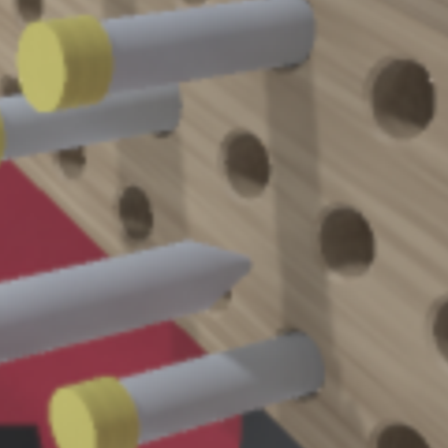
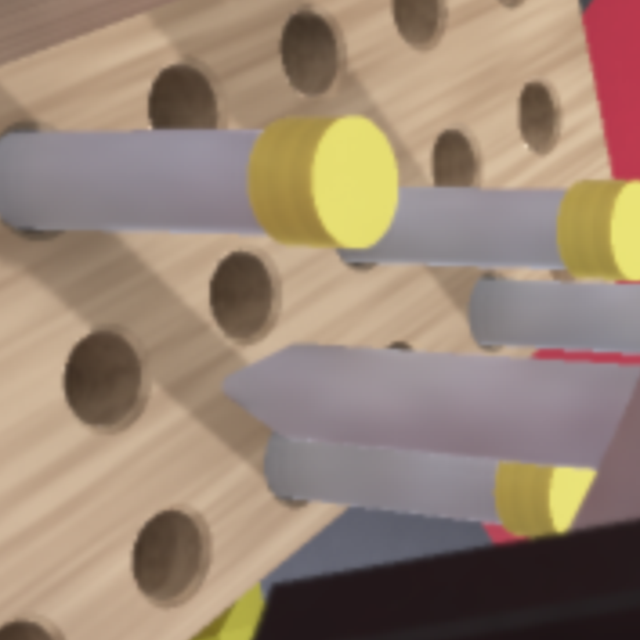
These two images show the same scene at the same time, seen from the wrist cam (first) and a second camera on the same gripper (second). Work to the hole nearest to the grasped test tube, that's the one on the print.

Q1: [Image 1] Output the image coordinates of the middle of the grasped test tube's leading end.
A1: [245, 263]

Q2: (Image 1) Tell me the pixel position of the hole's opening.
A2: [342, 244]

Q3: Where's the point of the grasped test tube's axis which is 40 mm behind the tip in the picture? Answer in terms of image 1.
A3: [37, 314]

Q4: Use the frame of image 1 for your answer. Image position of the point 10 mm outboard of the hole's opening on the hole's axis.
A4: [296, 255]

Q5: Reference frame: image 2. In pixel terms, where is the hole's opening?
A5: [108, 379]

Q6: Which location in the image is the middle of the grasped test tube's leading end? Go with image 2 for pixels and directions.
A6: [231, 386]

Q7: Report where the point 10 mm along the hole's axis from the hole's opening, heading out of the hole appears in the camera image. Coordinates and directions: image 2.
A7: [166, 384]

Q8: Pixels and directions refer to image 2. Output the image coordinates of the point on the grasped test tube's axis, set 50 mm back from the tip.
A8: [578, 415]

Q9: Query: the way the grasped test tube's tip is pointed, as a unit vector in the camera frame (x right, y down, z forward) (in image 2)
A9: [-0.89, -0.08, 0.45]

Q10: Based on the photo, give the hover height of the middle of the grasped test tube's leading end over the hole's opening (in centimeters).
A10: 2.00 cm

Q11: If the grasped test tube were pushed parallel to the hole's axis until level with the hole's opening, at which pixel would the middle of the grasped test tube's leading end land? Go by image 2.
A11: [113, 376]

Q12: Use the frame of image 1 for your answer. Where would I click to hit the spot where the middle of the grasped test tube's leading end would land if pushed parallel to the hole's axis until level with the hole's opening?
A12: [338, 241]

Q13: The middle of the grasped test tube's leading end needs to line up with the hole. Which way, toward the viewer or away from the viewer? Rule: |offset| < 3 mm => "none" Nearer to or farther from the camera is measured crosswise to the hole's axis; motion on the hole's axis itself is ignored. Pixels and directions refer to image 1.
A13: none
